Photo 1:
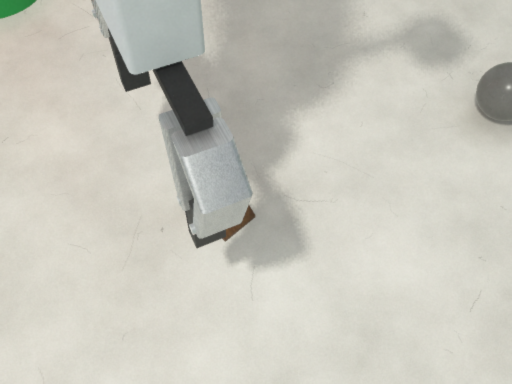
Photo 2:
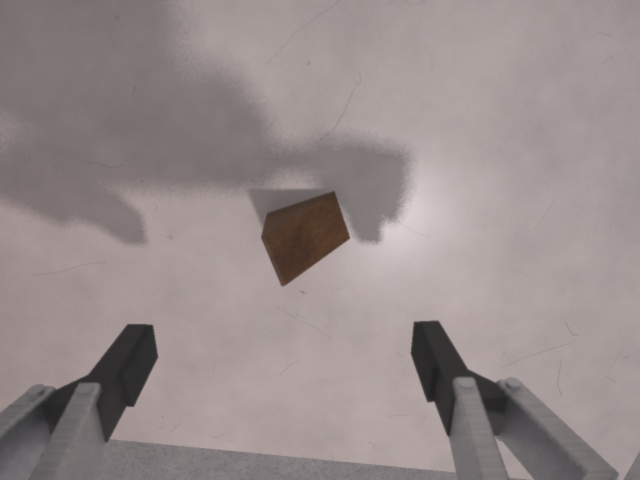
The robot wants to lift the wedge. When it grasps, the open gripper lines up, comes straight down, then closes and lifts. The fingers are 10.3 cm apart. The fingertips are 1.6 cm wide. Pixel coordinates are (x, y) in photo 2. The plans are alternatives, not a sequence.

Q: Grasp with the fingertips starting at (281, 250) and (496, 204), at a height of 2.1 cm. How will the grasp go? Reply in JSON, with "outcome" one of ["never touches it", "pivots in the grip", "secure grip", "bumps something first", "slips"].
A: {"outcome": "bumps something first"}

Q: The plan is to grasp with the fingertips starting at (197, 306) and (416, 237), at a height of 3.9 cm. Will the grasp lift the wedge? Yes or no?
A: No

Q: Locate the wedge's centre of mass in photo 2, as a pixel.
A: (299, 236)
